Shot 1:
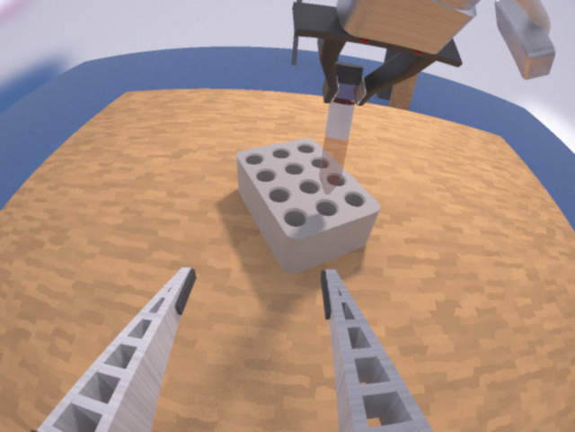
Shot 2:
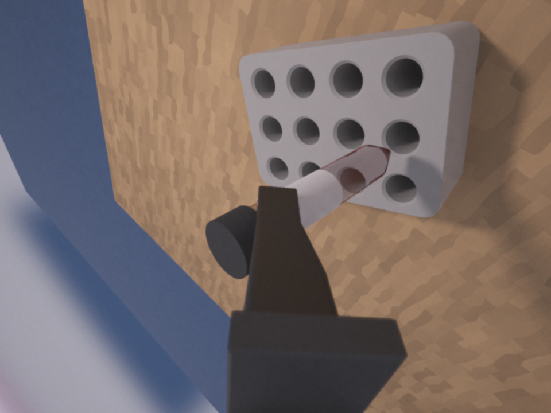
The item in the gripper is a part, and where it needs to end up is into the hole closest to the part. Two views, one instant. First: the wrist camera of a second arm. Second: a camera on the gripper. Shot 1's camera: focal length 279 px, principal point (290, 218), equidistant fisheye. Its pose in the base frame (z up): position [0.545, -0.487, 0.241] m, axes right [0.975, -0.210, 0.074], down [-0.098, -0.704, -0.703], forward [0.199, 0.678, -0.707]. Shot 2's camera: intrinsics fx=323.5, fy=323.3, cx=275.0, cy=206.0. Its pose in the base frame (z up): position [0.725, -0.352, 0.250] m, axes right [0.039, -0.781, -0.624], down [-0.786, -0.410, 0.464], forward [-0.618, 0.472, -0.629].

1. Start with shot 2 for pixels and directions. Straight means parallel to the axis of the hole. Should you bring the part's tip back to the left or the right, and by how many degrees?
The left, 6°

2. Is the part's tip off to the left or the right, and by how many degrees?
The right, 6°

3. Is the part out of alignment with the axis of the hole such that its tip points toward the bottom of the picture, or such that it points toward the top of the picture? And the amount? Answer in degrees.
1 degree down

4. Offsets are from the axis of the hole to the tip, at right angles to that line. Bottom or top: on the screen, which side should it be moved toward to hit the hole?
top

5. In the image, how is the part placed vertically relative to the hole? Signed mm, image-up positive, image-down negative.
-2 mm
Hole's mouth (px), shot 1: (326, 207)
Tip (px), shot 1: (327, 193)
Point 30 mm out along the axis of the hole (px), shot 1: (332, 183)
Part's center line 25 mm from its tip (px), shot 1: (331, 170)
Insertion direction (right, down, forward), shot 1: [-0.07, 0.70, 0.71]
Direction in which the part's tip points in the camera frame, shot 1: [-0.07, 0.78, 0.63]
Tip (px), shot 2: (386, 152)
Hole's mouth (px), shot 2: (400, 139)
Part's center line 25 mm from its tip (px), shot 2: (364, 166)
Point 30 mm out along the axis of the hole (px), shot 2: (380, 157)
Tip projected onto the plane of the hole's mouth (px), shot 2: (398, 142)
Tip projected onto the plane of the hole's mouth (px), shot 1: (324, 206)

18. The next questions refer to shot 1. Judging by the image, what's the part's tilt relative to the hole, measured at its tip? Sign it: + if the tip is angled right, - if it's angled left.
2°

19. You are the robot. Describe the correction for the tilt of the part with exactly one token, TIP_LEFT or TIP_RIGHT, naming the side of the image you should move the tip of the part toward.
TIP_LEFT

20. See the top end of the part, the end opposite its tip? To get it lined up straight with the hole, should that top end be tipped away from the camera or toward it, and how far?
Toward the camera, 6 degrees.
